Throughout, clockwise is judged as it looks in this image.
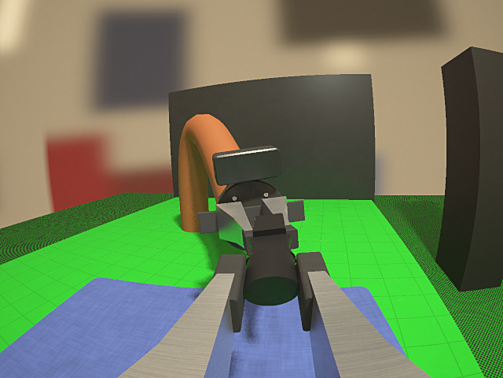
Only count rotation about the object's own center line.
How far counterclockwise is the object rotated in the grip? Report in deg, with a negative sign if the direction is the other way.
5
